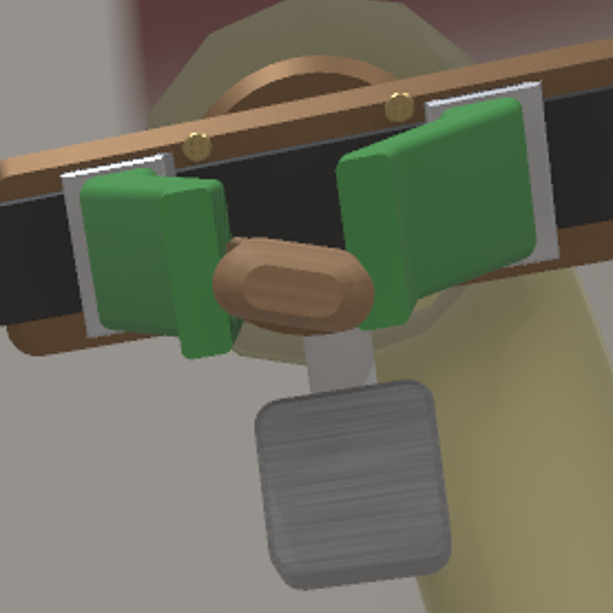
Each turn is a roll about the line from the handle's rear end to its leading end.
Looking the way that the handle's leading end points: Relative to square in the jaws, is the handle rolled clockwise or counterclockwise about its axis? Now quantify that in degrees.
Counterclockwise, 18.7°
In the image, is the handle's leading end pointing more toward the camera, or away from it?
Toward
